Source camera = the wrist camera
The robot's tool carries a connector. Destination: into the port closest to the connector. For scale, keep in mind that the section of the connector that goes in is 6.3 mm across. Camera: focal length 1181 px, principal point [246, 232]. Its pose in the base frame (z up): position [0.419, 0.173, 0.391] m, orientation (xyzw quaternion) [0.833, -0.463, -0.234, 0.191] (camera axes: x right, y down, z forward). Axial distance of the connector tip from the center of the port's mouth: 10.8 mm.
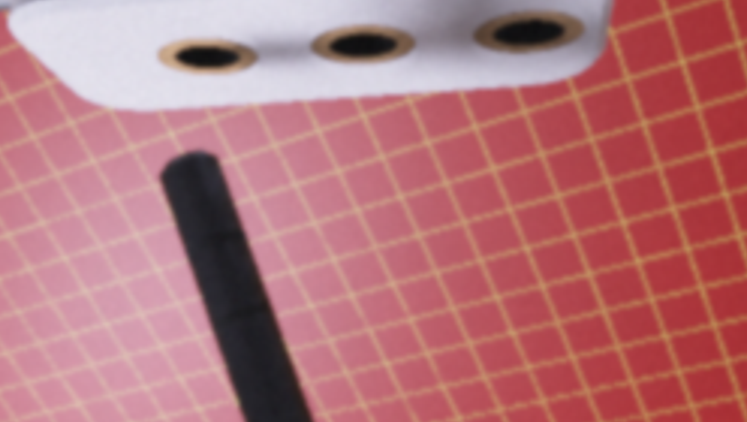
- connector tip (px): [185, 159]
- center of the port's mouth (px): [207, 57]
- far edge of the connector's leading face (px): [185, 165]
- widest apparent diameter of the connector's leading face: 45 px
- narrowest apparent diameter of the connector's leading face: 13 px
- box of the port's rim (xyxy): [173, 44, 240, 69]
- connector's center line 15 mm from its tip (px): [235, 299]
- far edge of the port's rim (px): [206, 69]
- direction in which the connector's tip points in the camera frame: [-0.33, -0.92, 0.22]
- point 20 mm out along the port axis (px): [202, 250]
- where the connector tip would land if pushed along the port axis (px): [188, 57]
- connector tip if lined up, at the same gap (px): [204, 159]
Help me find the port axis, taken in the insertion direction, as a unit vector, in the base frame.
[0.54, 0.45, -0.71]
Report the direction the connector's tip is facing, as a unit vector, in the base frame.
[0.35, 0.72, -0.60]
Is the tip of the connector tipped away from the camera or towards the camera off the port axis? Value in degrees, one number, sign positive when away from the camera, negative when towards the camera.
1
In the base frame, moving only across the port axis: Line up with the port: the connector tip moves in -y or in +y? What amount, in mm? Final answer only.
2 mm -y
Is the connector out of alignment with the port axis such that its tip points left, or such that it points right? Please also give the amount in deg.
20° left
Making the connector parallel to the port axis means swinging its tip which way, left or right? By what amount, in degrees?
20° right
